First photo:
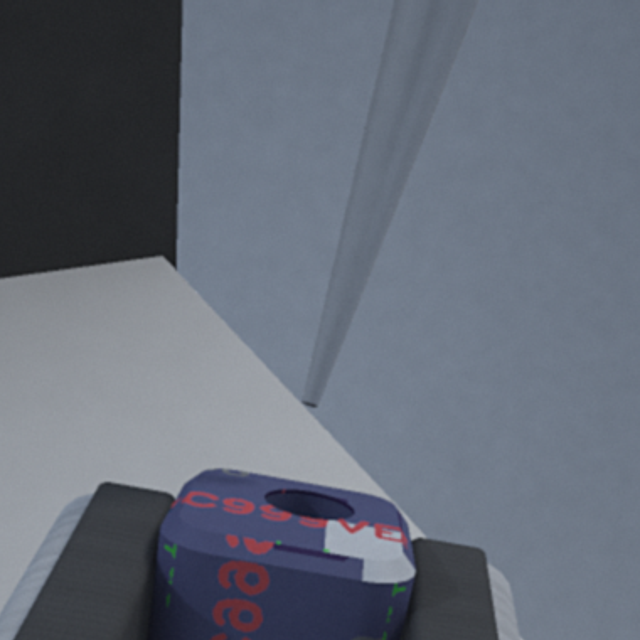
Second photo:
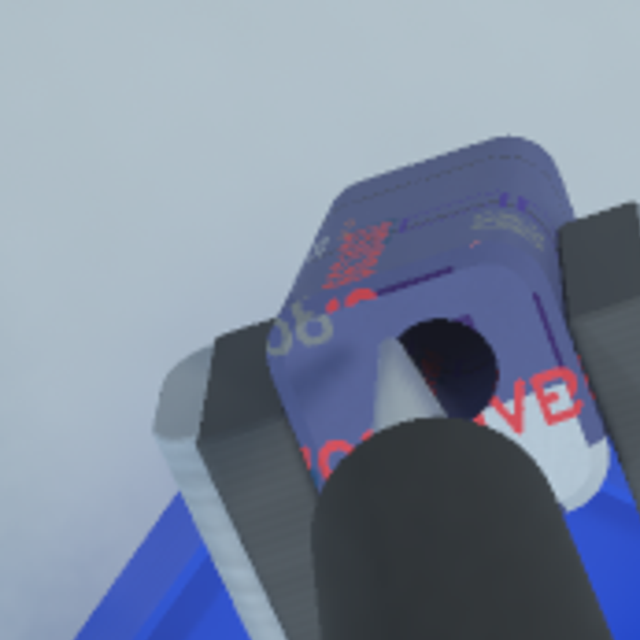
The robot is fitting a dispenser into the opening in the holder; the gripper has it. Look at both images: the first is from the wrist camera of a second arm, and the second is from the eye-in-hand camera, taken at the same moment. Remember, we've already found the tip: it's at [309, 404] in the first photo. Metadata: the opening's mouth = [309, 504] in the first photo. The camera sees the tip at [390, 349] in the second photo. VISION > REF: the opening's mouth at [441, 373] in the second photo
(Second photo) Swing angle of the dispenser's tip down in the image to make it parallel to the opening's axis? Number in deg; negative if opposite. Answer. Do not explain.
-1
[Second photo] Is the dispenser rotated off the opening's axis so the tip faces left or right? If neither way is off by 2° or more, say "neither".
left
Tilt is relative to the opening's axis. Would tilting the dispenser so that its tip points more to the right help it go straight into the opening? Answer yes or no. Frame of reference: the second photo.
yes
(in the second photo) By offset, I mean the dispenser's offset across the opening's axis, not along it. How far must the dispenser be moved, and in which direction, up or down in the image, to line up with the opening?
5 mm down
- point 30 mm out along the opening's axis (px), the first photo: [365, 196]
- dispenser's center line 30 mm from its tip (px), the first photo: [404, 100]
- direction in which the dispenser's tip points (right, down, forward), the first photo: [-0.30, 0.87, 0.38]
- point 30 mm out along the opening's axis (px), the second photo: [418, 480]
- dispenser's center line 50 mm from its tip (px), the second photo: [436, 531]
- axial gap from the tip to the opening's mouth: 9 mm
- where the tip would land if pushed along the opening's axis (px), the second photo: [398, 321]
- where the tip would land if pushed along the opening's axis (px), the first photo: [295, 487]
